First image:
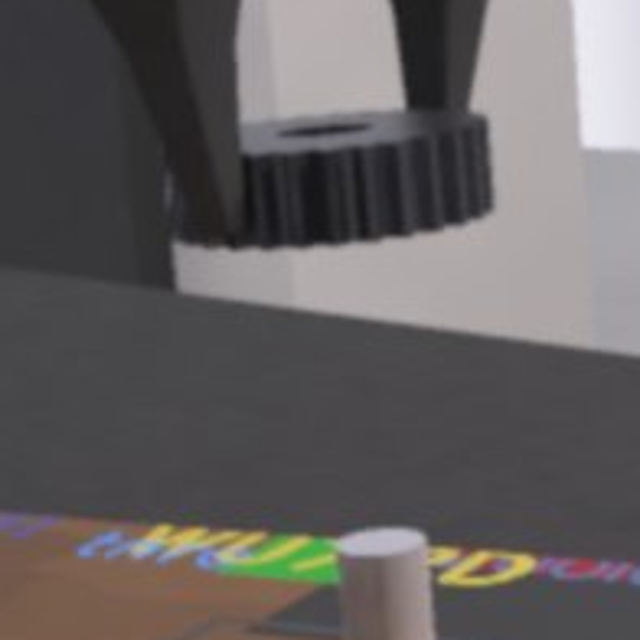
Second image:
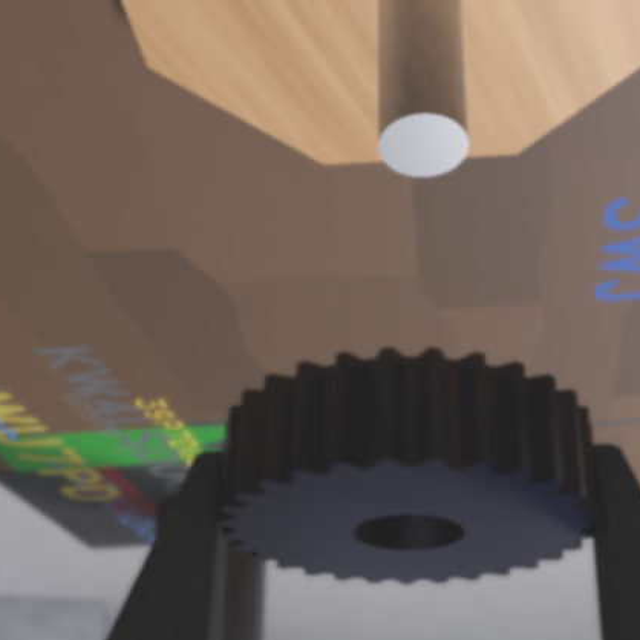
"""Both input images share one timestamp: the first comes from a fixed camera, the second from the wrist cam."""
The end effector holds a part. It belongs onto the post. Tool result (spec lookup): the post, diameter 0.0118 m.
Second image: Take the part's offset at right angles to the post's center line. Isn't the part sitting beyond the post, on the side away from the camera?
No
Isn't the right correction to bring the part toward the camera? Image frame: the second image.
No
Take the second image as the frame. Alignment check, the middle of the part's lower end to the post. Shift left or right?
Right
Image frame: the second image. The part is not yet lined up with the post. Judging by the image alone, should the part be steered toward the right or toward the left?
Toward the right
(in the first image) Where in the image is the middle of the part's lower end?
(332, 221)
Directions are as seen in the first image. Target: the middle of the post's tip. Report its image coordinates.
(380, 542)
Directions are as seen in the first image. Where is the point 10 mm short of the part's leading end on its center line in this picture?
(325, 141)
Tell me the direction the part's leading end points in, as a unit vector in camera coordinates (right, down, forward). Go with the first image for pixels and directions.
[0.08, 0.97, 0.23]
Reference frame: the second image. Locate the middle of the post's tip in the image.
(423, 146)
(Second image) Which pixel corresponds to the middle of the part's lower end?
(408, 437)
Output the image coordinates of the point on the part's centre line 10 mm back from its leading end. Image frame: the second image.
(408, 521)
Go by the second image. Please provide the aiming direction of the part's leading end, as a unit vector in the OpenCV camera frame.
[0.00, -0.92, 0.39]
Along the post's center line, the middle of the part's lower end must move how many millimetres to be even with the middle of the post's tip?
42 mm
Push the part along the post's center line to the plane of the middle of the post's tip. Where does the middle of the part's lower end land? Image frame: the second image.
(403, 140)
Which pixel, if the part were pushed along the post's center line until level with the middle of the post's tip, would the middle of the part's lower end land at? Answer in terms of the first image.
(361, 546)
